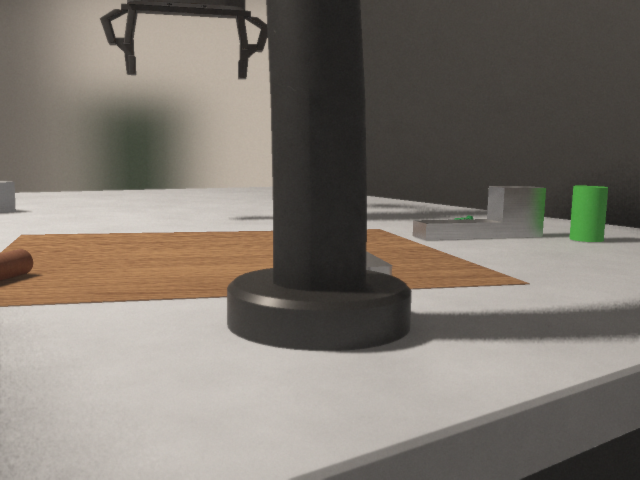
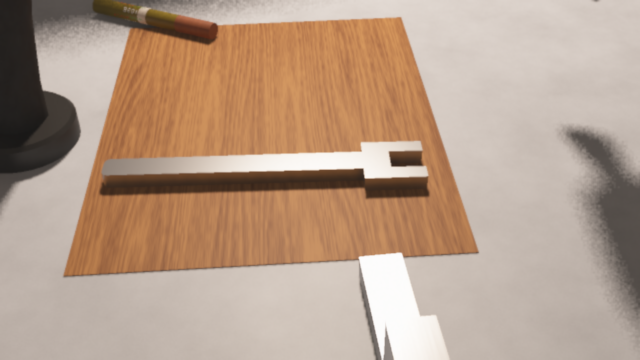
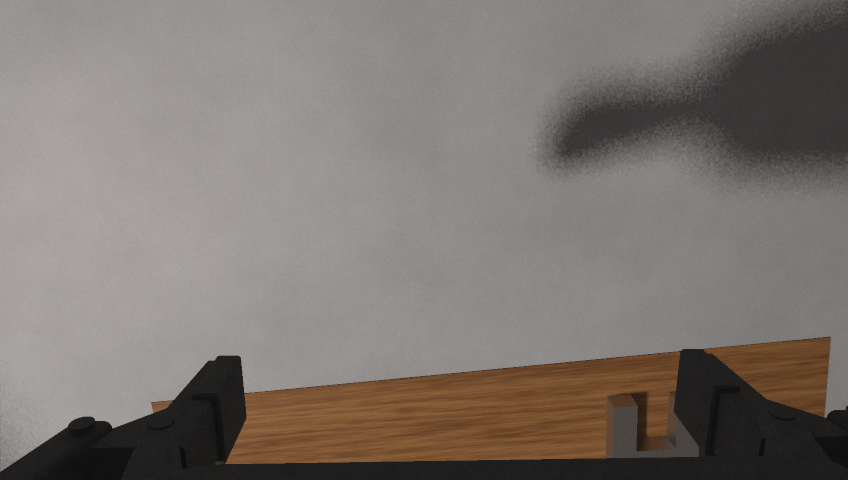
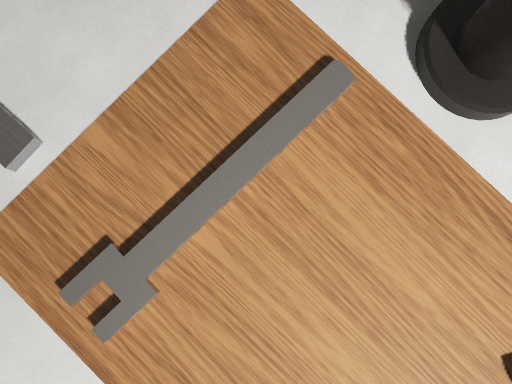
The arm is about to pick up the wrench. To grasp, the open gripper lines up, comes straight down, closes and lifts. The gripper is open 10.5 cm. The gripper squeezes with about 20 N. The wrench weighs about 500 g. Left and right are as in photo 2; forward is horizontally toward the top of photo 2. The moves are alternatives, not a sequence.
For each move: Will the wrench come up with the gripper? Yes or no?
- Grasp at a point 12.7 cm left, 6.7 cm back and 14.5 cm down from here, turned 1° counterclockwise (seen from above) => No
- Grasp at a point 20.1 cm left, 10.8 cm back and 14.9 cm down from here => Yes
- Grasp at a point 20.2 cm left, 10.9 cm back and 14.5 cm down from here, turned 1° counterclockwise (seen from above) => Yes
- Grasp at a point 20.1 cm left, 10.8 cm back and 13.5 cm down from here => No
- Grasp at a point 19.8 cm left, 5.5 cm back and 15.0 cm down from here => No
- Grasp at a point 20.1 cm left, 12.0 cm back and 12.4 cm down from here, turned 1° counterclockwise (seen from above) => No
